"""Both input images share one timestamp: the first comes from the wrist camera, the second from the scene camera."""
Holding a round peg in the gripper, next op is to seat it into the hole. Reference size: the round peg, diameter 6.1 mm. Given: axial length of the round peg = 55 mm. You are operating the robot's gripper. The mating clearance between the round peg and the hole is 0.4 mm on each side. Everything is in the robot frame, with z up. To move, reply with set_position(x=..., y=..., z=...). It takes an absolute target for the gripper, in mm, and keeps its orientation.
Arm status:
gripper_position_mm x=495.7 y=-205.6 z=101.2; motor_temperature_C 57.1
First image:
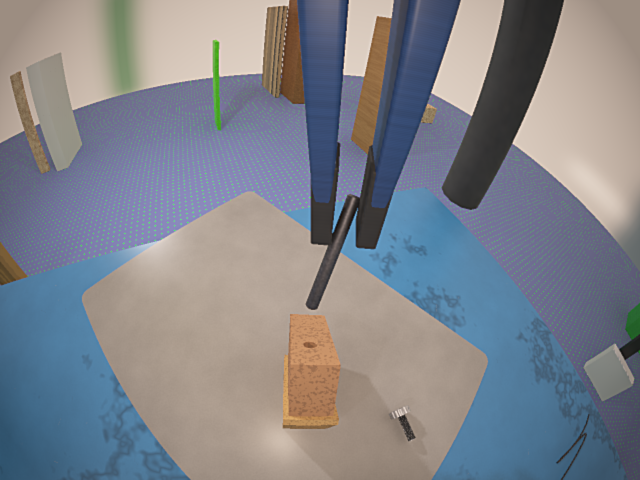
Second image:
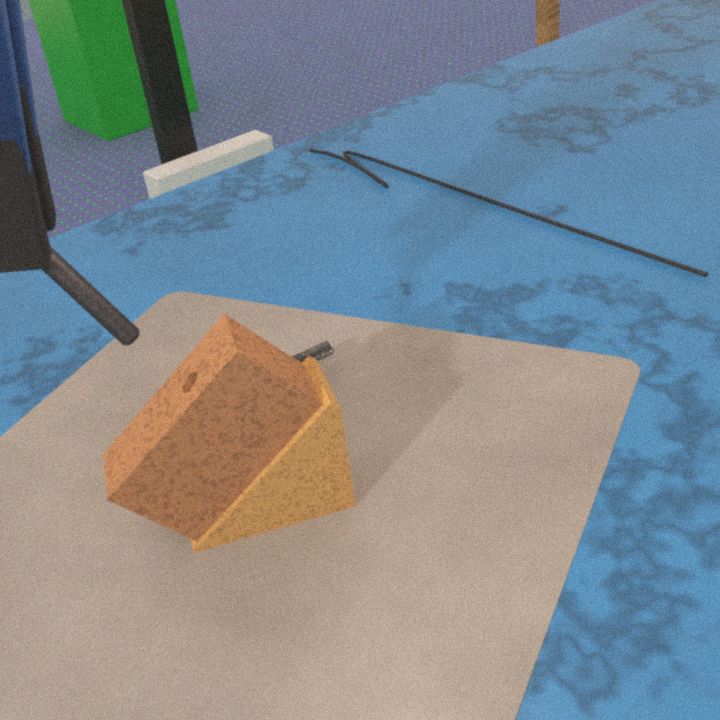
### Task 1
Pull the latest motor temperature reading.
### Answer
57.1 C
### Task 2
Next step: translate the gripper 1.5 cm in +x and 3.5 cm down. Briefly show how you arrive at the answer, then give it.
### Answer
Now at x=495.7 y=-205.6 z=101.2
Move by x=15.0 y=0.0 z=-35.0
x: 495.7 + 15.0 = 510.7
y: -205.6 + 0.0 = -205.6
z: 101.2 - 35.0 = 66.2
So: set_position(x=510.7, y=-205.6, z=66.2)
